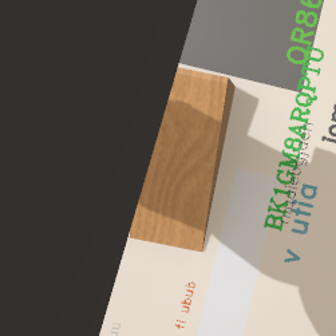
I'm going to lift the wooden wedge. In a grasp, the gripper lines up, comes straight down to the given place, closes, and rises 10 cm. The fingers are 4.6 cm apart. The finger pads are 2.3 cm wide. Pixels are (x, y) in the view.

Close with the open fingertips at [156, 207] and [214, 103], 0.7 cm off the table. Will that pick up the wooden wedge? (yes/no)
no
